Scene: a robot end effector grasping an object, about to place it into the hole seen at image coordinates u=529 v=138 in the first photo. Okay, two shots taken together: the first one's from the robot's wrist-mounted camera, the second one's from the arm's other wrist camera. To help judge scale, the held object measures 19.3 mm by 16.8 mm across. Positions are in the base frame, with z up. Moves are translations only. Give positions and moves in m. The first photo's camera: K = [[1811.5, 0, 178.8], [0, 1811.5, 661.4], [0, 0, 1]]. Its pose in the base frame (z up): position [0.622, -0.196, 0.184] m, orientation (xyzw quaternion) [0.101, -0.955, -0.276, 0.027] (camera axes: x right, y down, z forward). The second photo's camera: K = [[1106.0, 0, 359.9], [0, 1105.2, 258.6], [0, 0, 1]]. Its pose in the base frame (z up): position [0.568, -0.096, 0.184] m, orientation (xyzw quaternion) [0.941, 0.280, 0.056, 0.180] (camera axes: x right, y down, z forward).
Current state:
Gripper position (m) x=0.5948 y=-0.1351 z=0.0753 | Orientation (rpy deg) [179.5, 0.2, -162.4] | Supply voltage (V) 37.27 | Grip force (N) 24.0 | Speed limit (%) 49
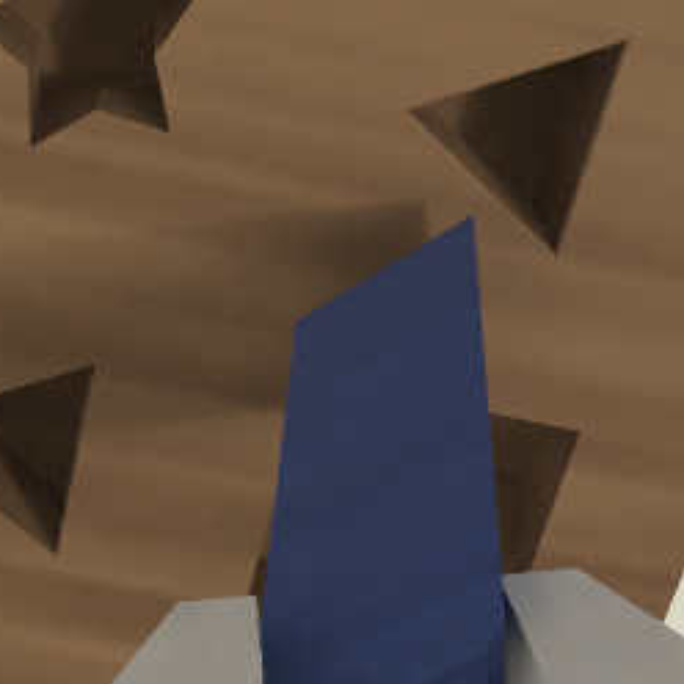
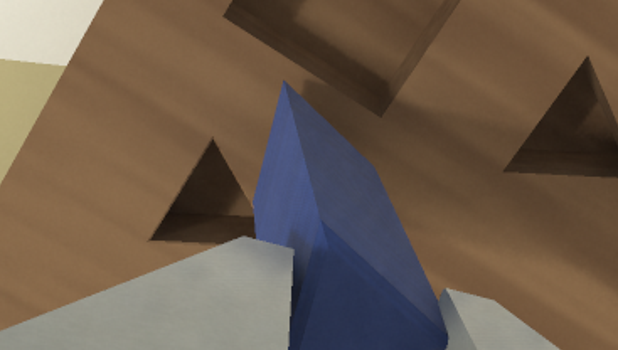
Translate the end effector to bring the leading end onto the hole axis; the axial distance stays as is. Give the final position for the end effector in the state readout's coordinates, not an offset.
x=0.5885 y=-0.1523 z=0.0753

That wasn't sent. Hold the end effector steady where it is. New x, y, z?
x=0.5948 y=-0.1351 z=0.0753

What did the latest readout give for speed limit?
49%
